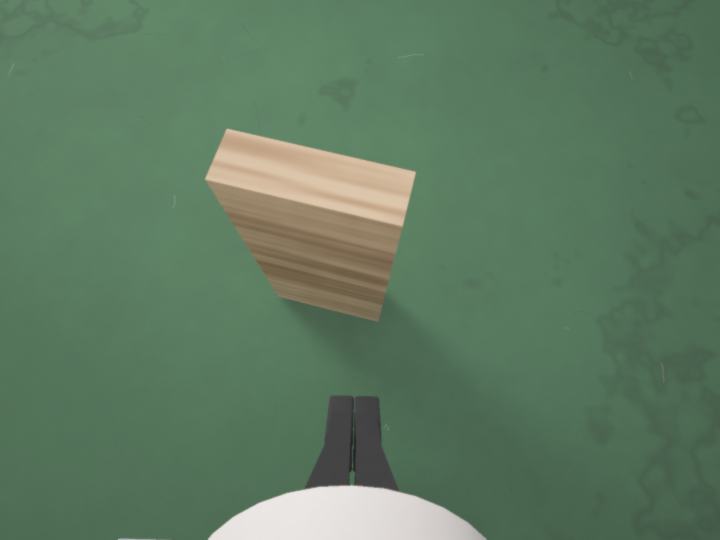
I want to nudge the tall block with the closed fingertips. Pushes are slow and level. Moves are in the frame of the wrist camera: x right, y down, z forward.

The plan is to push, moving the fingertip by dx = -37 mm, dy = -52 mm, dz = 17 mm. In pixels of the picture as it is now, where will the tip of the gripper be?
(259, 265)

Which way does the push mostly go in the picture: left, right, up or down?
up

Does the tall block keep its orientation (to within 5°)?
No

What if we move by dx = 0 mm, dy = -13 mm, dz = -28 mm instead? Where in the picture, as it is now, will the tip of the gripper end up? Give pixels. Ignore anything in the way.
(352, 401)

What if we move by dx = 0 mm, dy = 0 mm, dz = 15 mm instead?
(354, 400)

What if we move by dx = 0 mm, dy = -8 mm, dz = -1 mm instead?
(353, 391)
